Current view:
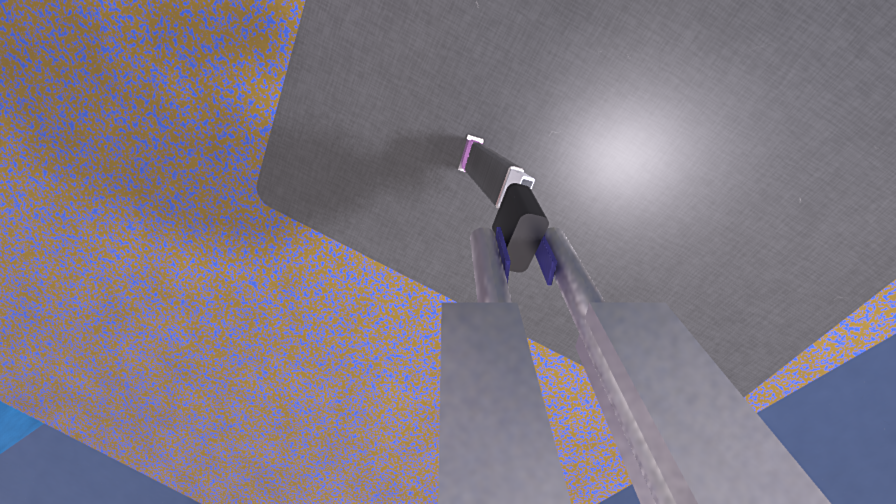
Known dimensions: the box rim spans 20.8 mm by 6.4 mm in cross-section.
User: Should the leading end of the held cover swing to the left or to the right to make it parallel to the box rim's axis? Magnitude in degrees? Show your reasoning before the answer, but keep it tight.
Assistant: Leading end at (510, 210)
20 mm back along its center line: (519, 232)
If it were straight, that would be at (526, 226)
The difference has a component of 6.6 px to the left
At about 2.39 px/mm, that's 6.6 / 2.39 = 2.8 mm
Its back end leans asin(2.8 / 20) = 8° that way, so its leading end points to the right
So: left, 8°

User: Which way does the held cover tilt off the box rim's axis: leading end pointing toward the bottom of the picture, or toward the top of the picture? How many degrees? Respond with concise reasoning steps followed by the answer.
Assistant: Leading end at (510, 210)
20 mm back along its center line: (519, 232)
If it were straight, that would be at (526, 226)
The difference has a component of 5.6 px toward the bottom of the picture
At about 2.31 px/mm, that's 5.6 / 2.31 = 2.4 mm
Its back end leans asin(2.4 / 20) = 7° that way, so its leading end points toward the top of the picture
So: up, 7°

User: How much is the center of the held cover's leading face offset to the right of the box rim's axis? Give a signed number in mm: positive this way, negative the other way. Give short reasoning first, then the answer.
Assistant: Leading end at (510, 210), box rim at (520, 198)
Gap along the axis ≈ 6.9 mm
Pushed straight on, it lands at (506, 205)
Its miss has a component of 14.1 px to the left
Scale that way ≈ 2.04 px/mm
Offset = 14.1 / 2.04 = 6.9 mm
So: -6.9

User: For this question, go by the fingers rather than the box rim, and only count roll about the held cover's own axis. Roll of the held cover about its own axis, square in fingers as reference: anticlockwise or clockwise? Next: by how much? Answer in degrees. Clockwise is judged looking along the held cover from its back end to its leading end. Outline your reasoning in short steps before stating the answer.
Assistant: Across its leading end, its midline runs from (499, 207) to (522, 212)
Square in the fingers, that would run from (498, 210) to (523, 210)
So it's rolled about 15° clockwise
So: clockwise, 15°

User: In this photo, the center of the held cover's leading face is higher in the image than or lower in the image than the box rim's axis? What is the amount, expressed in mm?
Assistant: lower, 3.0 mm
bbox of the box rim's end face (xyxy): [507, 175, 535, 220]
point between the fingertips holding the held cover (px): (516, 237)
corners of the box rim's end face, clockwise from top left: (522, 175), (535, 179), (518, 220), (507, 217)
